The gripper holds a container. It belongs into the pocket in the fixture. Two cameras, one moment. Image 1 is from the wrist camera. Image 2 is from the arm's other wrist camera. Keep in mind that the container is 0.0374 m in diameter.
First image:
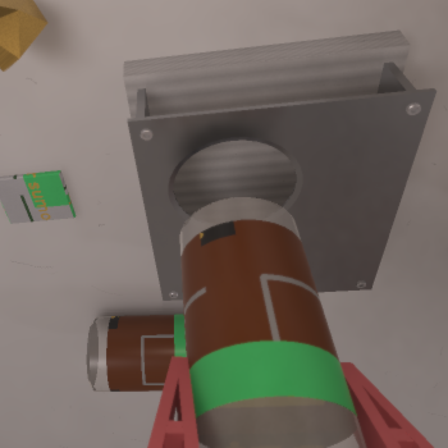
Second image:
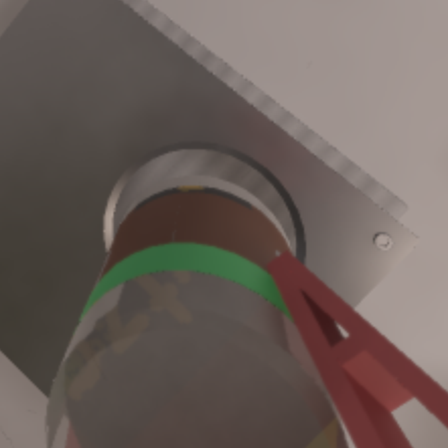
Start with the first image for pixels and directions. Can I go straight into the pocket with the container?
Yes. It's lined up and straight, so slide it straight in.
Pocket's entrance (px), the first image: (234, 188)
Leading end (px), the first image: (236, 232)
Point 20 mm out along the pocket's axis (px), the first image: (242, 232)
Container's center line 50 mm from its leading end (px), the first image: (266, 396)
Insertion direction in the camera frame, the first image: [0.02, -0.63, 0.77]
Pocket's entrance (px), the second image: (200, 238)
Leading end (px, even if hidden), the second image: (201, 258)
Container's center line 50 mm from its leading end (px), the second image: (194, 377)
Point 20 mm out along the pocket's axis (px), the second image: (199, 269)
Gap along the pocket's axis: 18.8 mm
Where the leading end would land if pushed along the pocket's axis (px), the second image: (203, 230)
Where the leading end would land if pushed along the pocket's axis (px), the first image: (229, 190)
